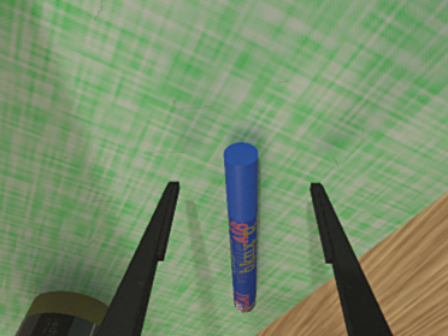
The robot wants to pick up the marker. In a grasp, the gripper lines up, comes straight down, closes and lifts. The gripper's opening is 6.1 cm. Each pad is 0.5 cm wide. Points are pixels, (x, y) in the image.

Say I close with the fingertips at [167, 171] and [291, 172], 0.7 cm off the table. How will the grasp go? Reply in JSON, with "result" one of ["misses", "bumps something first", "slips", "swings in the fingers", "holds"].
{"result": "holds"}
